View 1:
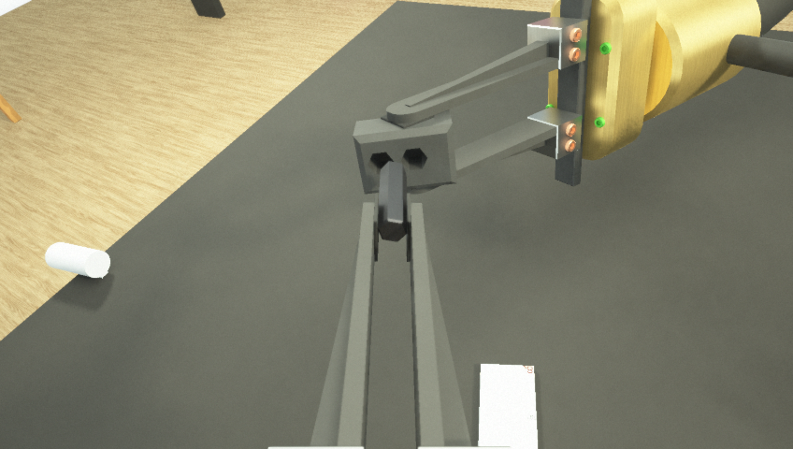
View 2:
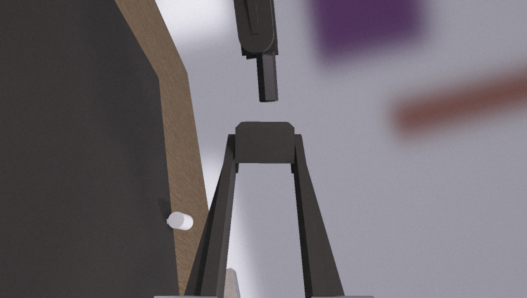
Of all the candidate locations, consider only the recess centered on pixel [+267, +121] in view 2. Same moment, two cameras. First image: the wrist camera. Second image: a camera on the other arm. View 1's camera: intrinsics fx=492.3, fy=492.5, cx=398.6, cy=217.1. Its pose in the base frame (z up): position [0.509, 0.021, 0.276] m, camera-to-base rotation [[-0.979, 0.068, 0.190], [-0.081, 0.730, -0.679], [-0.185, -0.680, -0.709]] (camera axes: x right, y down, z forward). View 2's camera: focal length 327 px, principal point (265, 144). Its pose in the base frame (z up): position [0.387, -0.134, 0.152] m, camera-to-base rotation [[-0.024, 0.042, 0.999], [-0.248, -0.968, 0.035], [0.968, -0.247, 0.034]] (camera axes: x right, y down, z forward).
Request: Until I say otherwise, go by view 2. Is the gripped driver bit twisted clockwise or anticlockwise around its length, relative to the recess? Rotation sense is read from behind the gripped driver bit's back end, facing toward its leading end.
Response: clockwise

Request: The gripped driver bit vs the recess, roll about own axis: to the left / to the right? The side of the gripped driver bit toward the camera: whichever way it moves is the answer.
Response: left

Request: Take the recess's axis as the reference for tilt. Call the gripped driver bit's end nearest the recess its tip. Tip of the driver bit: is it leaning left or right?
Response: Right.

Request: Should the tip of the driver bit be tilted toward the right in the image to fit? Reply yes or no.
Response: no

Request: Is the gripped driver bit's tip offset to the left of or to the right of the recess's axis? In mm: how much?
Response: 0.9 mm right

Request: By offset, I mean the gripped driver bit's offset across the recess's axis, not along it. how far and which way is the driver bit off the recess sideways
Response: 0.9 mm right

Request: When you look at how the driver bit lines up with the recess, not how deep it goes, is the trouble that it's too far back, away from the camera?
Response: No

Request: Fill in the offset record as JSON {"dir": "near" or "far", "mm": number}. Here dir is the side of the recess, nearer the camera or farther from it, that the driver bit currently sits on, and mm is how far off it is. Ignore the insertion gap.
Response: {"dir": "near", "mm": 5.0}
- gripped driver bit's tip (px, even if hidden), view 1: (393, 171)
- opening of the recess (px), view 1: (381, 163)
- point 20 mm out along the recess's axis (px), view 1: (378, 189)
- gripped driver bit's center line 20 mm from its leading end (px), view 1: (392, 203)
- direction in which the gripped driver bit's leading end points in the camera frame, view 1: [0.00, -0.59, 0.81]
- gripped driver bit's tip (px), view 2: (268, 101)
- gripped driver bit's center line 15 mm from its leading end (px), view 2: (266, 70)
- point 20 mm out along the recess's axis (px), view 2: (267, 80)
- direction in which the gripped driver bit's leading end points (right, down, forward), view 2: [0.07, 0.99, 0.07]
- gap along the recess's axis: 9.5 mm
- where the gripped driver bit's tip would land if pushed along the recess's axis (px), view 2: (268, 121)
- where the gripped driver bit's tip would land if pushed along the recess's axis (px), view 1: (394, 159)
